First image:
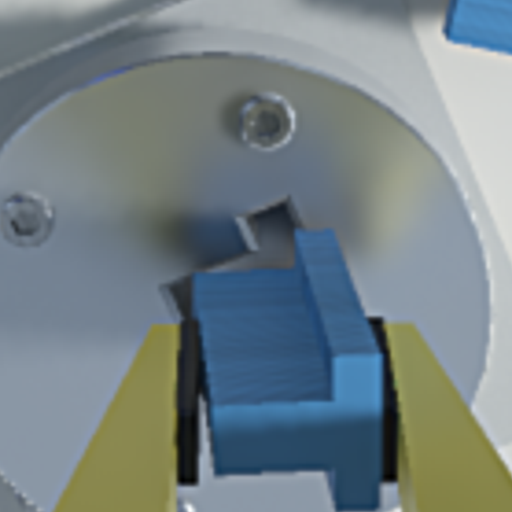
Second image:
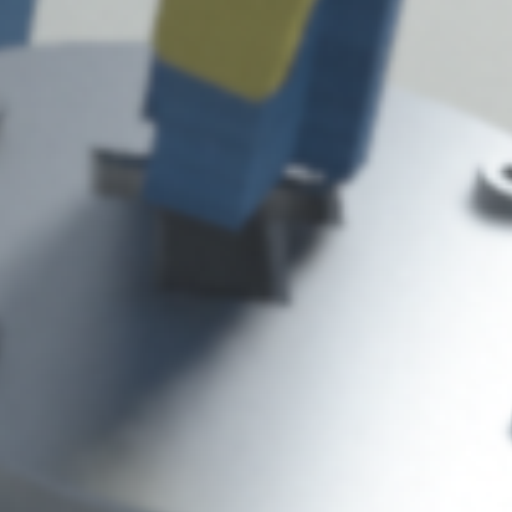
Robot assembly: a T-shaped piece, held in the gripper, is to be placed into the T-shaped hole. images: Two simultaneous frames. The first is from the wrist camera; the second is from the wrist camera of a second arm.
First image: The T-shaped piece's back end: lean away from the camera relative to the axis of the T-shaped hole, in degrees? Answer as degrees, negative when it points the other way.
-0.9
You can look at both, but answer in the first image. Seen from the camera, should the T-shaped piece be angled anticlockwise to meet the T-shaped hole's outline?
Yes
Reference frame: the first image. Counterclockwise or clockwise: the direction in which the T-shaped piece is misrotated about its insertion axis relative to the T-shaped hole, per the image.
clockwise
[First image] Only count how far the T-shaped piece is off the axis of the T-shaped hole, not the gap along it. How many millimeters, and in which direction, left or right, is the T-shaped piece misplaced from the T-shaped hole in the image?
2 mm, right
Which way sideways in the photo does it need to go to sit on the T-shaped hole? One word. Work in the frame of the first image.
left
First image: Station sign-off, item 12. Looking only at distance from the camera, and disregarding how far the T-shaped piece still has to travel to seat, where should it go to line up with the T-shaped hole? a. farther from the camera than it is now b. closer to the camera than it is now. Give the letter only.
a
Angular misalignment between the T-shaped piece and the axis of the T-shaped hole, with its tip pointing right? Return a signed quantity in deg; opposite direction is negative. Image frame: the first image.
-3.4
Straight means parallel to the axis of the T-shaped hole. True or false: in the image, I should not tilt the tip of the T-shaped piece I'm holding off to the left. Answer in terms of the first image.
True
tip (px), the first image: (263, 298)
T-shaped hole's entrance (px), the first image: (246, 292)
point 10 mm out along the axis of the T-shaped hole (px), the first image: (249, 327)
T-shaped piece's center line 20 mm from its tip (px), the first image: (281, 370)
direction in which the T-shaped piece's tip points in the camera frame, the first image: [-0.06, -0.18, 0.98]
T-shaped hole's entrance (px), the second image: (219, 229)
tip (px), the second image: (226, 171)
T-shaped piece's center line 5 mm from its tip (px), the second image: (238, 112)
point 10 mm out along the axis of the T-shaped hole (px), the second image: (243, 115)
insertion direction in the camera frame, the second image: [-0.15, 0.83, 0.54]
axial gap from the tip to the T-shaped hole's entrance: 4 mm
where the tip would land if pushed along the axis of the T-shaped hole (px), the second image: (217, 214)
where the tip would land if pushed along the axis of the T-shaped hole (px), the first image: (262, 285)
